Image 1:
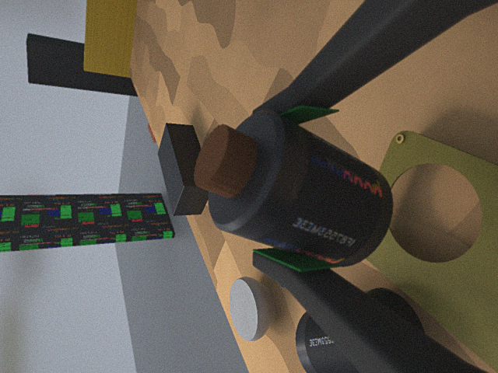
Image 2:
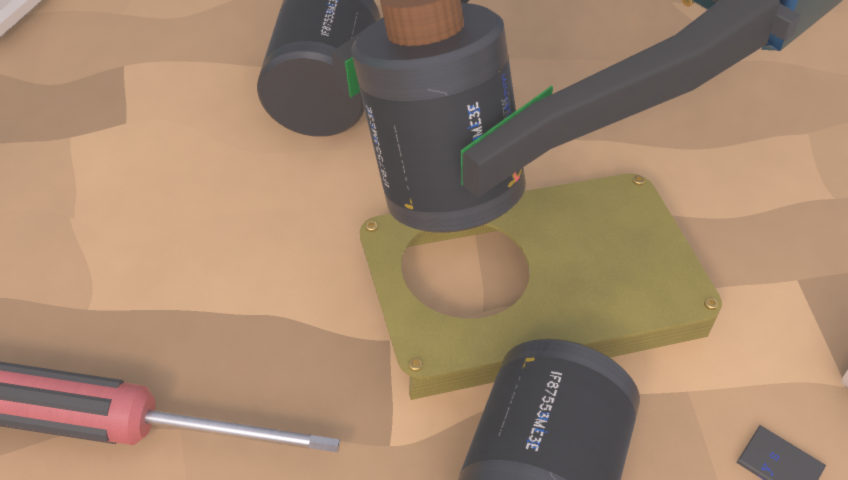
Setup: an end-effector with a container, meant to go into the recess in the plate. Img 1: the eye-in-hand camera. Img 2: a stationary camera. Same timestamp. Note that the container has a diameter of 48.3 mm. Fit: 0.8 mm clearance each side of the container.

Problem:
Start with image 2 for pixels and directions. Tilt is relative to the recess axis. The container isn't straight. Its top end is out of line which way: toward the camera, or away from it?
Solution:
away
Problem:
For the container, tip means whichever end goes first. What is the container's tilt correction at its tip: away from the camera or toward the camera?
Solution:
The tip needs 14° away from the camera.
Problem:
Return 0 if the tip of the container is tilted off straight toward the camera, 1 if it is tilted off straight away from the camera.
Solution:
0
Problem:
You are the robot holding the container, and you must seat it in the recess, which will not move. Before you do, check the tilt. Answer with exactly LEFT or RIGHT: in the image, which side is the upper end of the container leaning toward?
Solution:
LEFT
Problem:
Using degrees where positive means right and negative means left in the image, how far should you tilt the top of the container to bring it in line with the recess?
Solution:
14°
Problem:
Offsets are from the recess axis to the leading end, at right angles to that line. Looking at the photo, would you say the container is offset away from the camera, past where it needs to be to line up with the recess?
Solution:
No
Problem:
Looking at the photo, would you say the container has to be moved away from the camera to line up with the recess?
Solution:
Yes
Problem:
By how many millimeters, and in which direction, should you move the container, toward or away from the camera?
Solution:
7.0 mm away from the camera
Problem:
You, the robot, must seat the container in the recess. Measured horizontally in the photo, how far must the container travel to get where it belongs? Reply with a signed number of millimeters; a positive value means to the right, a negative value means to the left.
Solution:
+6.1 mm
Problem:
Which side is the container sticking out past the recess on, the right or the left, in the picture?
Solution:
left
